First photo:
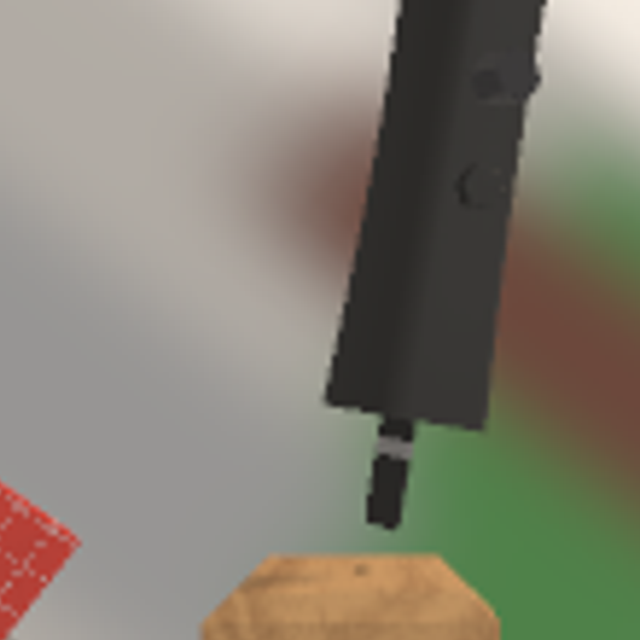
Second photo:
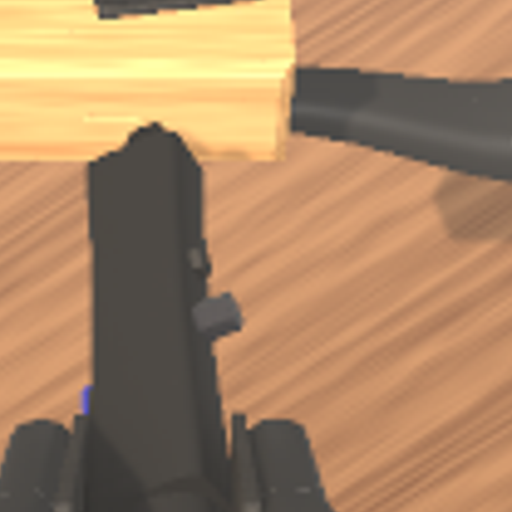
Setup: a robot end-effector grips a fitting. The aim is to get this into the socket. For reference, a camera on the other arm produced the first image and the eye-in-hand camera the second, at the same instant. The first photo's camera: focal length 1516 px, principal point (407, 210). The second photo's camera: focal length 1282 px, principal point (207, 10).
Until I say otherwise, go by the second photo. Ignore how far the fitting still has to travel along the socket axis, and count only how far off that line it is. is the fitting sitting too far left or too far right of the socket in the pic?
too far right
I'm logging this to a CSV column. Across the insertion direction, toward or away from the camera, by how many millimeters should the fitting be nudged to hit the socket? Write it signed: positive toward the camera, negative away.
-1.8
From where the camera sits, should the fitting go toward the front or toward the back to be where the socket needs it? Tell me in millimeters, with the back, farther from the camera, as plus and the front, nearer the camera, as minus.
+1.8 mm
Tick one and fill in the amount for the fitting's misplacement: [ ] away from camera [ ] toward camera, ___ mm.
Toward camera, 1.8 mm
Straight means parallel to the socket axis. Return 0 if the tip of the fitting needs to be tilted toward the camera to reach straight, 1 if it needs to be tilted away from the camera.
0
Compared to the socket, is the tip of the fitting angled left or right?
Left.
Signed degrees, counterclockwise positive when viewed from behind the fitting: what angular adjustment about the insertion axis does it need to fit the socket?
-27
